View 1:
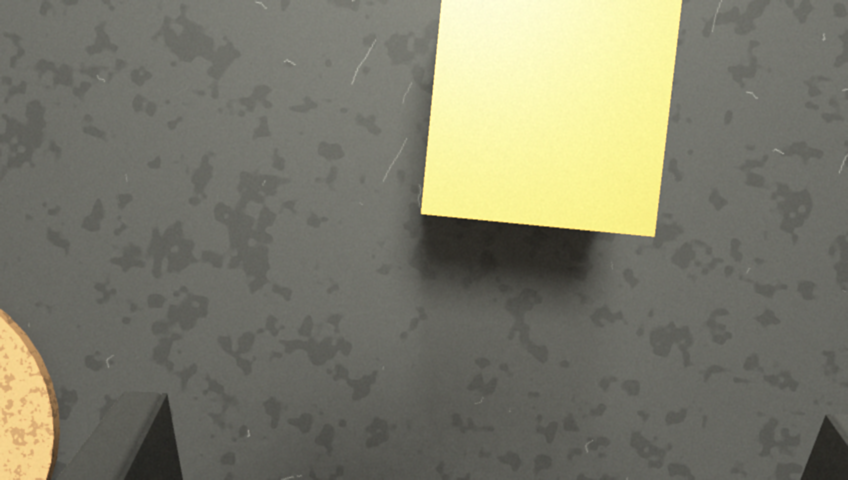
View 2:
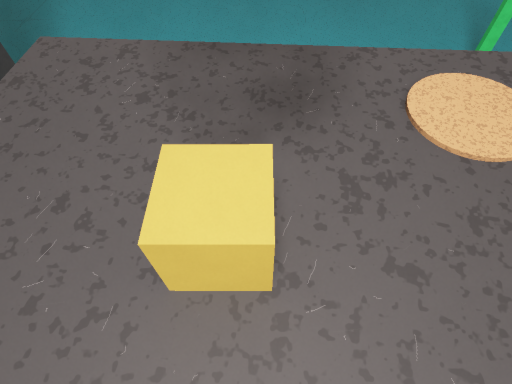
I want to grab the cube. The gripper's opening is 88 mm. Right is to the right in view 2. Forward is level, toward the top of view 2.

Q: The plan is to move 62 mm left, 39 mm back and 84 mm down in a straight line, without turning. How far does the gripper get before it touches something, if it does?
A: About 97 mm
